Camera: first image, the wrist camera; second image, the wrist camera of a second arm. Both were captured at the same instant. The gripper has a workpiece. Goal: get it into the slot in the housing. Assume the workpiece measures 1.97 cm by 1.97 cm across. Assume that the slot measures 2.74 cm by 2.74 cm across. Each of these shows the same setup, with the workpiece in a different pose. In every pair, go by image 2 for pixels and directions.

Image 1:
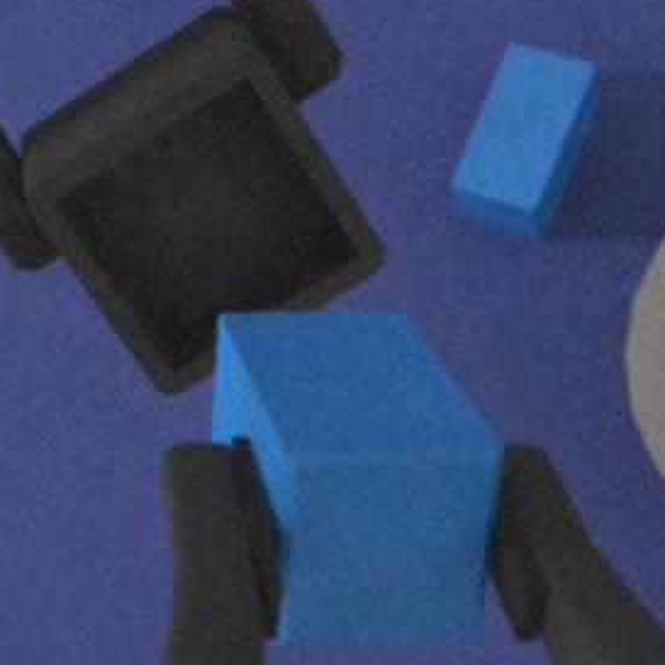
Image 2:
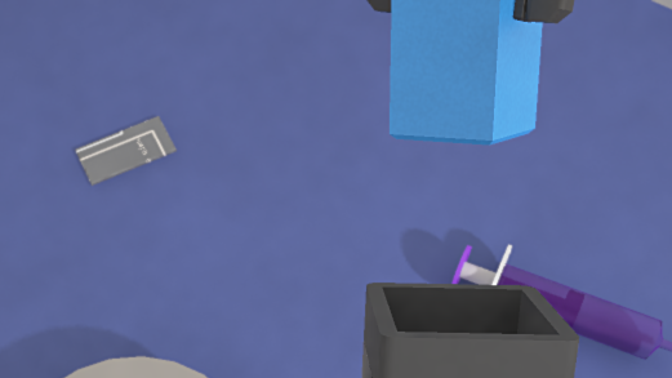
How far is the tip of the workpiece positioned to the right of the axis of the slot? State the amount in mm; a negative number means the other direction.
-3

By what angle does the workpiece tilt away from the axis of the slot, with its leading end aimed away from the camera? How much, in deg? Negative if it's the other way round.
0.5

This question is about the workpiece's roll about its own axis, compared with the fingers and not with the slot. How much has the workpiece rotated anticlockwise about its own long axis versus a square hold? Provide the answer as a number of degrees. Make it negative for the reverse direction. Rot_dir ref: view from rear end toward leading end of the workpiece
0.1
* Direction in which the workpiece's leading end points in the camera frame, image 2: [0.02, 0.94, 0.34]

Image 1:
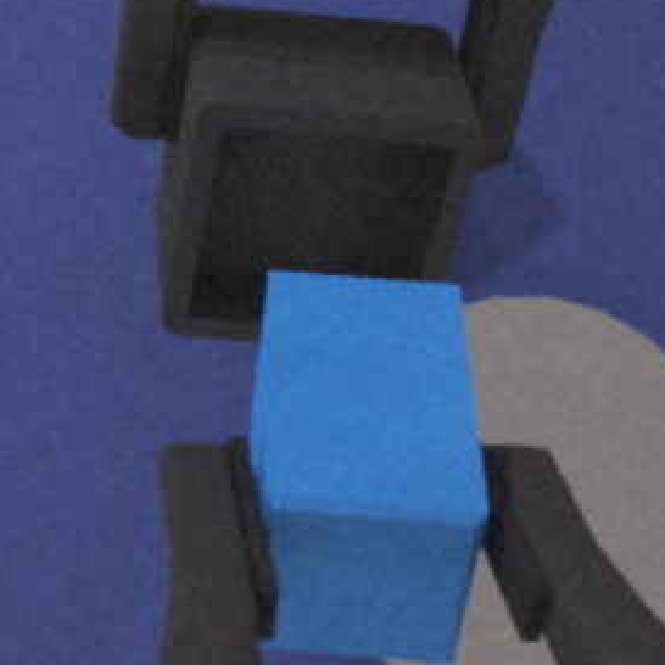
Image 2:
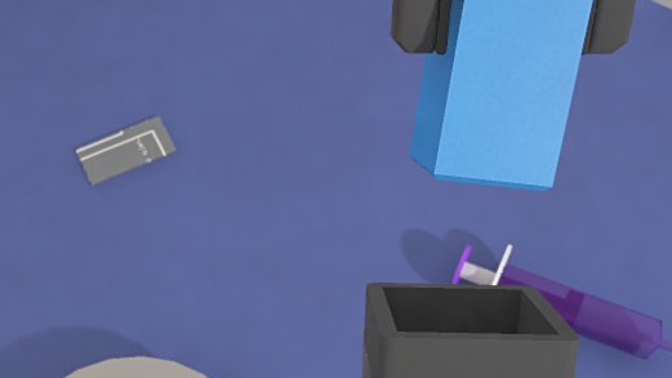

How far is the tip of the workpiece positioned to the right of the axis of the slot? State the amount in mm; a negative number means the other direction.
0

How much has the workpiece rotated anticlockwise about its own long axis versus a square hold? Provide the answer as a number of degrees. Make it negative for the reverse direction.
0.0
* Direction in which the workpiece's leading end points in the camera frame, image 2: [-0.12, 0.93, 0.34]

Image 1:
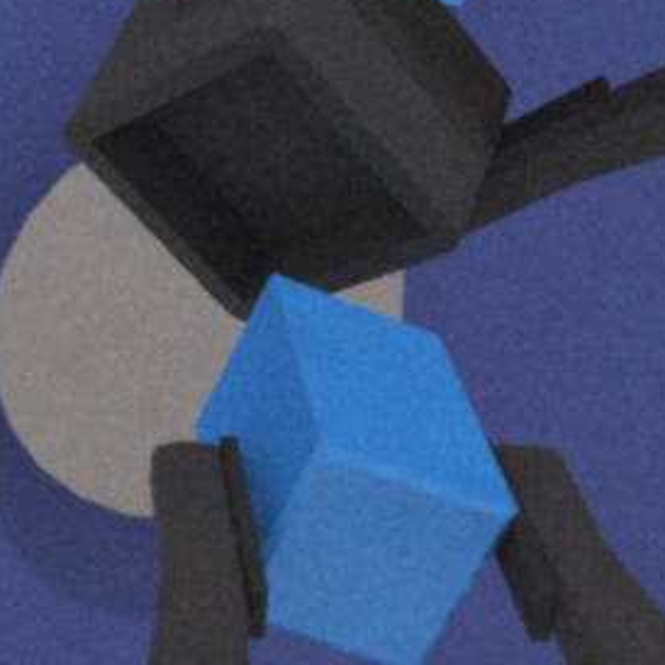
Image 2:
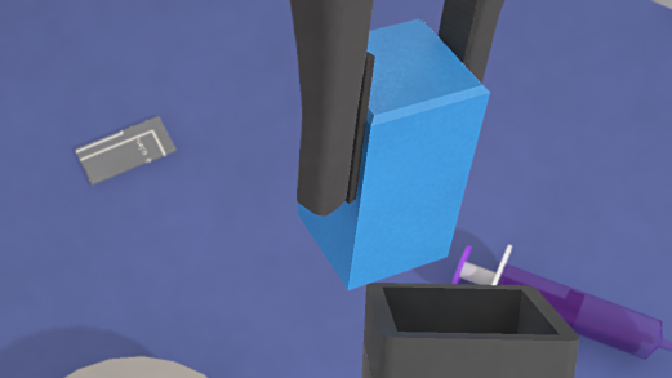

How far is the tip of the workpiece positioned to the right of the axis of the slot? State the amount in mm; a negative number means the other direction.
-18

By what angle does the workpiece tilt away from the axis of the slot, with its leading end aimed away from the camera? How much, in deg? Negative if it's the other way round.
32.5

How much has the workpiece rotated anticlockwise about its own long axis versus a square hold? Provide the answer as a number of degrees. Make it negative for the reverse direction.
-21.1
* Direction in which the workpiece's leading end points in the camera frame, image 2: [-0.04, 0.61, 0.79]

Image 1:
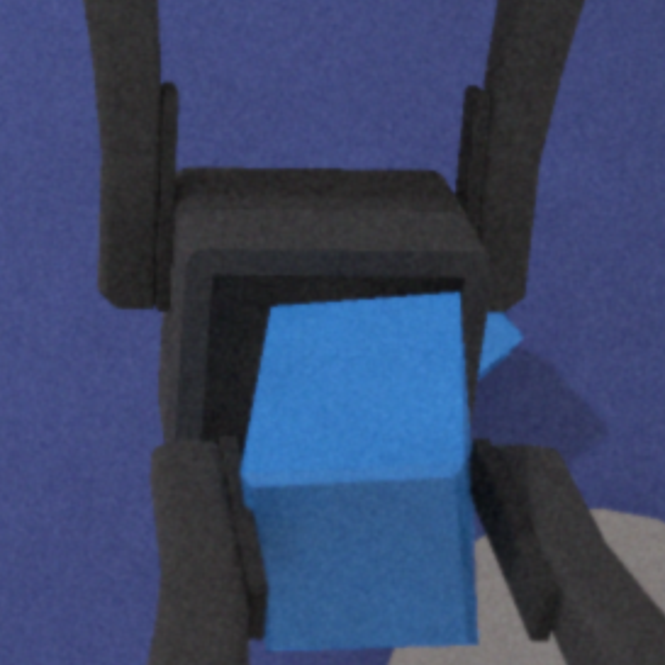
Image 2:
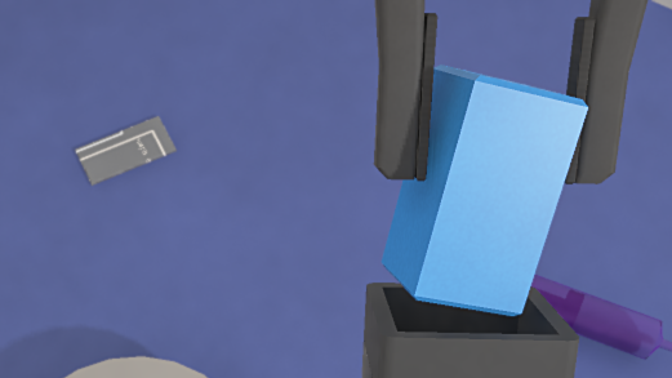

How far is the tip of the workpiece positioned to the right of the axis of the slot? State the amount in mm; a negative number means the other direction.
-3

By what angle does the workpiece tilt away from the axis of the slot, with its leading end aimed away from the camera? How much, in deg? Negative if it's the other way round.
-2.6

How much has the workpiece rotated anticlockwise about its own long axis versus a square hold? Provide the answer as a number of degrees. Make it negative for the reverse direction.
11.1
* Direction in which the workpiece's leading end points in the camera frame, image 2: [-0.22, 0.92, 0.32]

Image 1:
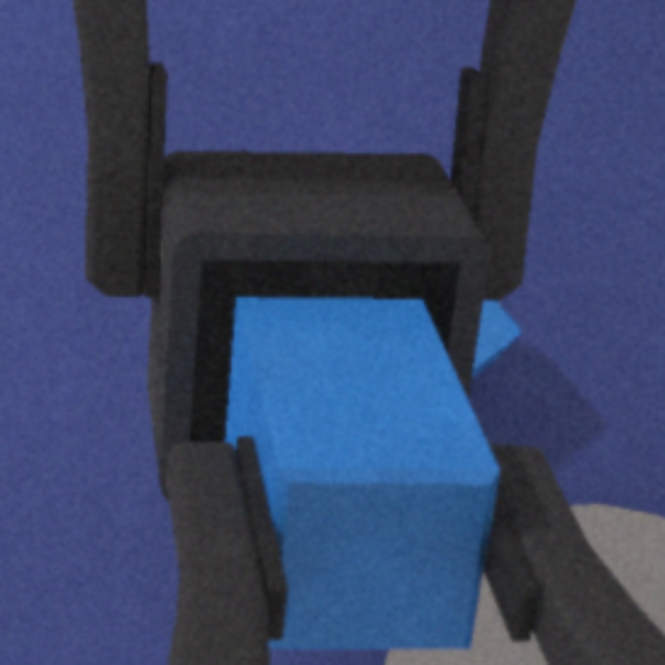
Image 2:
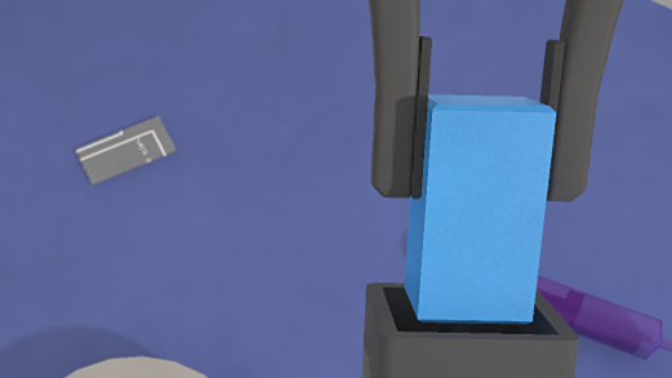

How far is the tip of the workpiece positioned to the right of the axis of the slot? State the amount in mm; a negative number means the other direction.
0

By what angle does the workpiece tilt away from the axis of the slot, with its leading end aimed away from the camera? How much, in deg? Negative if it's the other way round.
0.0

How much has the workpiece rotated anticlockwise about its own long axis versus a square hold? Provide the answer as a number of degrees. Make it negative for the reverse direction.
0.0
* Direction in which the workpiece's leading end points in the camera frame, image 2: [-0.02, 0.94, 0.34]

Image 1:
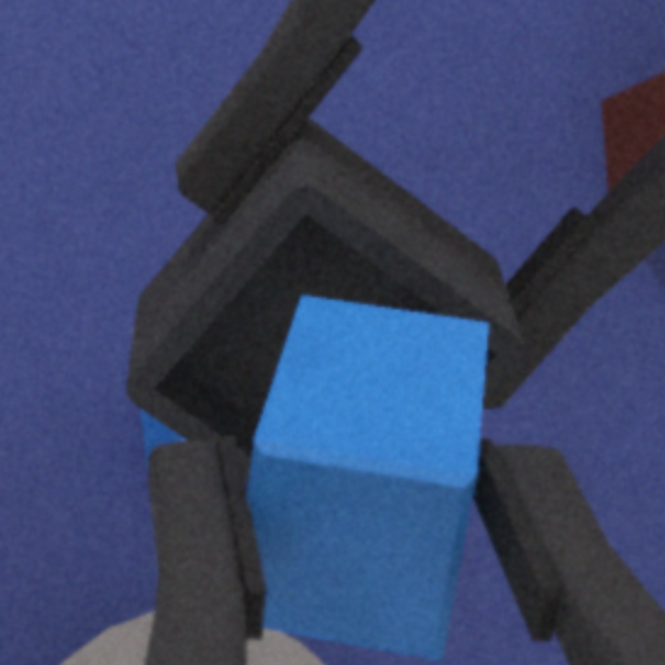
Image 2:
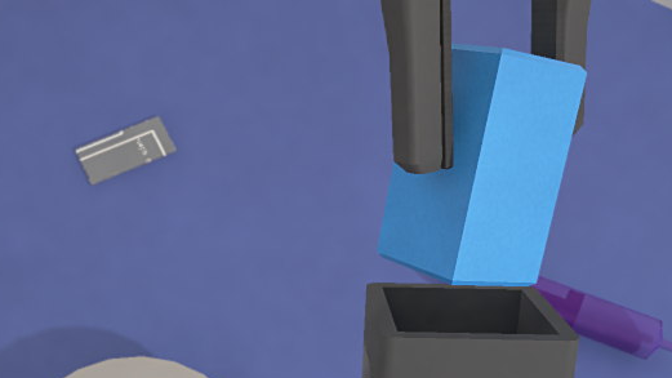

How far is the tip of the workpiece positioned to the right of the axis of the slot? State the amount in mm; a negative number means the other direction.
-2

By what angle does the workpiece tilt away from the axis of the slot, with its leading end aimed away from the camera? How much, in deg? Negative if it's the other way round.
-5.2

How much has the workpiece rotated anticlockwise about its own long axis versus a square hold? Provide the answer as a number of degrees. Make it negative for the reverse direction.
-2.2
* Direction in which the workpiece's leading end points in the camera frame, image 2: [-0.16, 0.95, 0.27]
